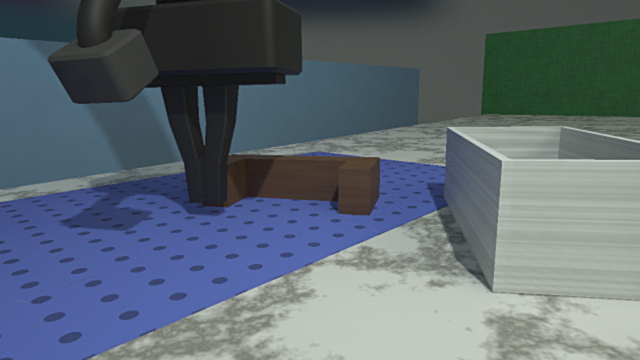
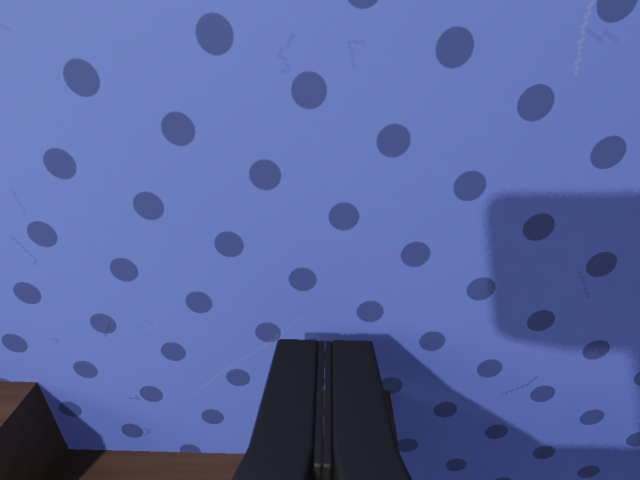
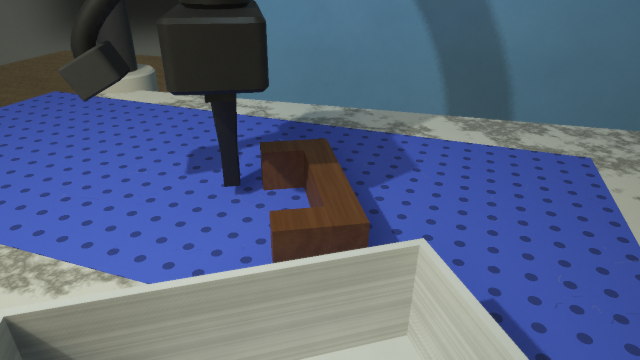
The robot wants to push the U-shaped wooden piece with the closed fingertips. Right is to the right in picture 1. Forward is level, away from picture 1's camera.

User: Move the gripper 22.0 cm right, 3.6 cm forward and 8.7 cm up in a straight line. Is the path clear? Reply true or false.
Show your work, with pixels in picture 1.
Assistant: Path of the gripper's tip: (208, 201) to (518, 65)
Height above the table: 1.0 cm to 9.8 cm
Nothing is in the way.
Answer: true
